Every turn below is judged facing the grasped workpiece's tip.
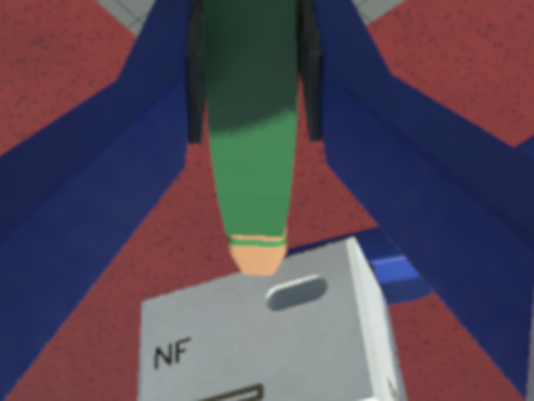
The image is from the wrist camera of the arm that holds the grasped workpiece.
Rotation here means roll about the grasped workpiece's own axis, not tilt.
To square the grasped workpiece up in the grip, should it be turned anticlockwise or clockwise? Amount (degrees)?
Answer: clockwise, 6°
